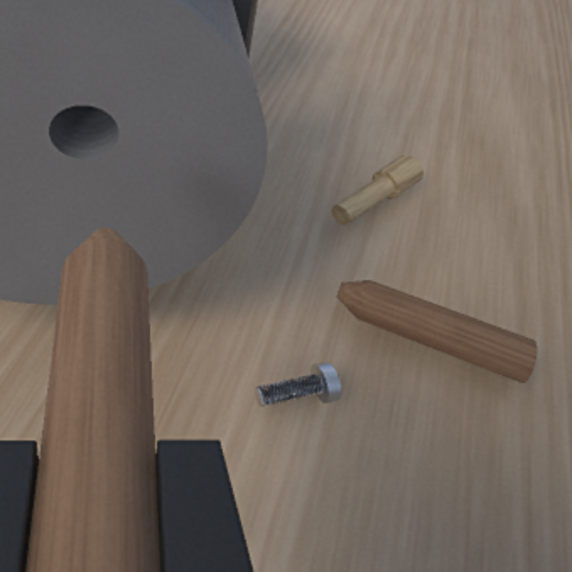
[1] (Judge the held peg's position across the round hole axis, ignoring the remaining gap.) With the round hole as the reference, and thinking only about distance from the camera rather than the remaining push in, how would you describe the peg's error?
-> Closer to the camera than the target
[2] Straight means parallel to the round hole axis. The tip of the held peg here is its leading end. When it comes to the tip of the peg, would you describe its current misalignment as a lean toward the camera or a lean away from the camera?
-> Away
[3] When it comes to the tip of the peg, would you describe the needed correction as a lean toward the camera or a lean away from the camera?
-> Toward
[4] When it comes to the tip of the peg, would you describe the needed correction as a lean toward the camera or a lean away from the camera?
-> Toward
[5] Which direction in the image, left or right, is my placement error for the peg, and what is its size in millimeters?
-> Right, 5.8 mm
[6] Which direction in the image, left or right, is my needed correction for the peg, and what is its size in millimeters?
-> Left, 5.8 mm
